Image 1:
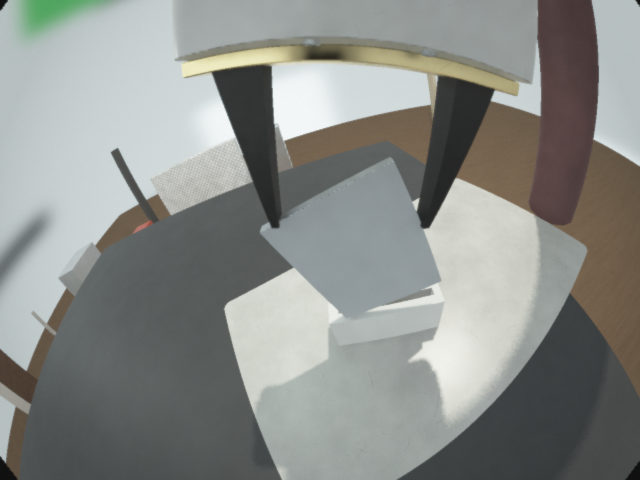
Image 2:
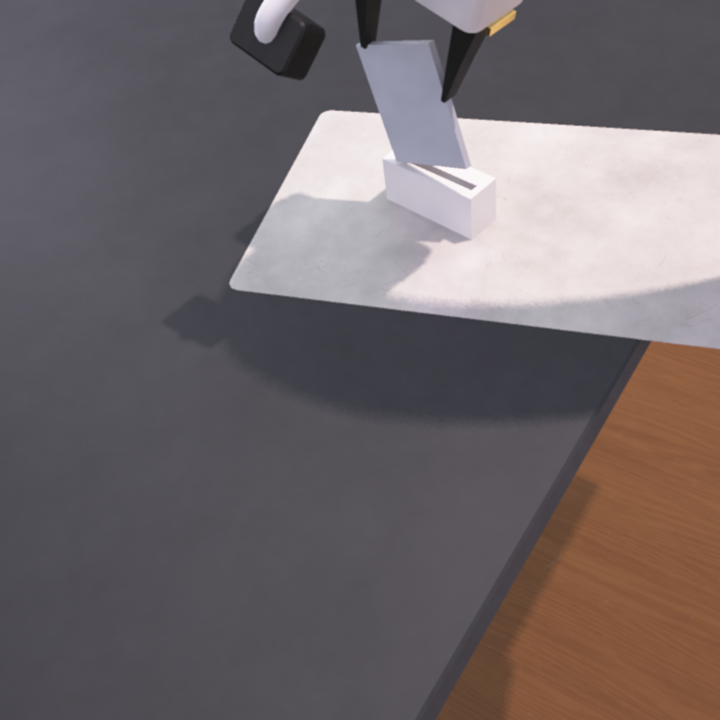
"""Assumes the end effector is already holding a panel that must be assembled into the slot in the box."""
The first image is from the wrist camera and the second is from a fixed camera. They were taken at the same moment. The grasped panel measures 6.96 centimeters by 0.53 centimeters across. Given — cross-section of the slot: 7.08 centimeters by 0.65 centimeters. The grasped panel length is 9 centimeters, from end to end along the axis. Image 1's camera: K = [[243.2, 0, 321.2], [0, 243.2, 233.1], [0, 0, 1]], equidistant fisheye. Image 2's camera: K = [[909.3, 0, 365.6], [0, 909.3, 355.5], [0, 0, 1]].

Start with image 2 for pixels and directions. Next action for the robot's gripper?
Tilt the panel's upper end 12.9° to the right and 11.5° nearer to the camera, pivoting on its bottom. Shift the panel 1.9 mm to the right and 7.1 mm further from the camera. Then slide it straight in.
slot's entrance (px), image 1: (386, 301)
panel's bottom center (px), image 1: (392, 298)
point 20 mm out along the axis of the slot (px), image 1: (384, 284)
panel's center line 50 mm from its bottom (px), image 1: (360, 252)
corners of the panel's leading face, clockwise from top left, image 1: (345, 312), (439, 275), (441, 281), (346, 318)
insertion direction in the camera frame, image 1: [0.25, 0.76, 0.60]
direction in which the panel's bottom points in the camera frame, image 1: [0.53, 0.67, 0.53]
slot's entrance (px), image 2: (435, 170)
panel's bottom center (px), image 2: (432, 163)
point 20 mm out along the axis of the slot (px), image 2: (434, 147)
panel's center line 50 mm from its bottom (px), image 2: (411, 98)
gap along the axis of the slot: 11.4 mm
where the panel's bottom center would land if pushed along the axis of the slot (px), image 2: (433, 176)
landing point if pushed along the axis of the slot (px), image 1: (392, 307)
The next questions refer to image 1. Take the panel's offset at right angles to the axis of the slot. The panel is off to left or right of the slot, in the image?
Right
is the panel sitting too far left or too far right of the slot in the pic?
too far right
